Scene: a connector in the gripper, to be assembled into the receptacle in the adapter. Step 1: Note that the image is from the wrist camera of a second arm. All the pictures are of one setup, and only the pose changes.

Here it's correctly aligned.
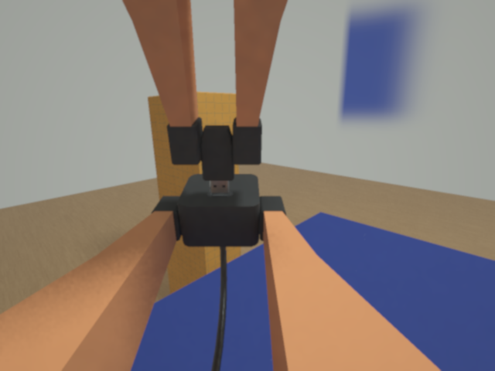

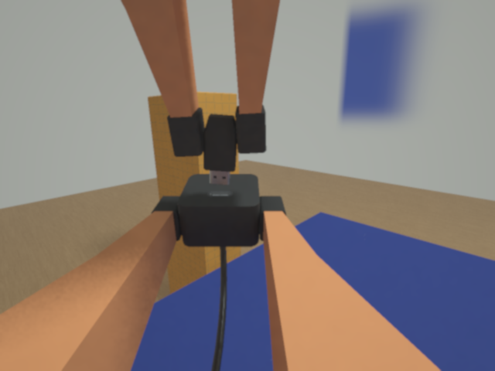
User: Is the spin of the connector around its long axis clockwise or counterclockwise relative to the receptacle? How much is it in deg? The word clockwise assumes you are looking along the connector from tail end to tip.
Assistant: 0 degrees

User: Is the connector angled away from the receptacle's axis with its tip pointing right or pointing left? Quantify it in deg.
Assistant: Left, 4 degrees

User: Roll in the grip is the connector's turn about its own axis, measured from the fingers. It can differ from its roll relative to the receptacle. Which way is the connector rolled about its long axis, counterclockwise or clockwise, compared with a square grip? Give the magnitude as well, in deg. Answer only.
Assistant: 0 degrees

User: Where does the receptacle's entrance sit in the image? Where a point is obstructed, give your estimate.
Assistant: [220, 193]

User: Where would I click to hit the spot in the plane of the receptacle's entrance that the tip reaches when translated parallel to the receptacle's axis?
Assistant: [220, 194]

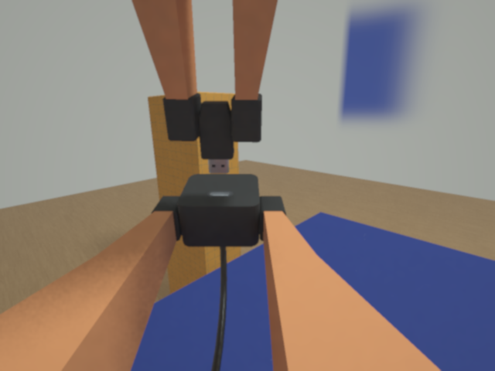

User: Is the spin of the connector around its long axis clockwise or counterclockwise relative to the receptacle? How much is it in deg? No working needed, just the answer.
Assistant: 0 degrees

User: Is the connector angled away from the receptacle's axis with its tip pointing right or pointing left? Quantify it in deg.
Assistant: 0 degrees

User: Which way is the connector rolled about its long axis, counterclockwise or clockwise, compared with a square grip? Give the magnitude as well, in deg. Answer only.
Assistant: Counterclockwise, 3 degrees

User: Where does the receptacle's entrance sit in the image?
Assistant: [220, 193]

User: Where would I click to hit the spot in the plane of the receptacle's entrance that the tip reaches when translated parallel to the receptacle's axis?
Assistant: [220, 193]

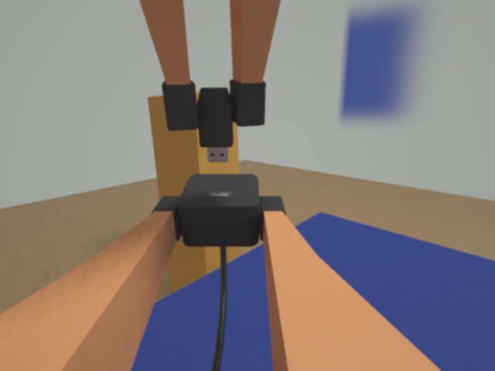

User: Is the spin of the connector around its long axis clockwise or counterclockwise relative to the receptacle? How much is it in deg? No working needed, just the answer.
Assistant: 0 degrees

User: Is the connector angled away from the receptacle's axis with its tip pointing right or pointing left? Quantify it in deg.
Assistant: 0 degrees

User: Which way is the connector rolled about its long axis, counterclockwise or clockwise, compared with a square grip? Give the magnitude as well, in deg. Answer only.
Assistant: Clockwise, 14 degrees

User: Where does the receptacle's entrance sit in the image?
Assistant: [220, 193]

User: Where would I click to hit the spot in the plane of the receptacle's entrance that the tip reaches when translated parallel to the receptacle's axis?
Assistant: [219, 193]

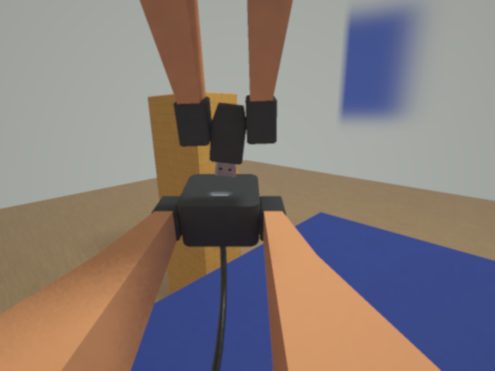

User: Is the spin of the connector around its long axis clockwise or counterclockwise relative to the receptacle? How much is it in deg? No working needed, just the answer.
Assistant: 0 degrees

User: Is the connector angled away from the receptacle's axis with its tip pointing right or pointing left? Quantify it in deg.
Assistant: Left, 7 degrees

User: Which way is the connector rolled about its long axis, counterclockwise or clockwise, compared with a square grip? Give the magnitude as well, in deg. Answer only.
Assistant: 0 degrees

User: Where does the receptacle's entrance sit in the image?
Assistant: [220, 193]

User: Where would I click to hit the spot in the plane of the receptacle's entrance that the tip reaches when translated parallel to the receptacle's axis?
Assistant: [225, 196]
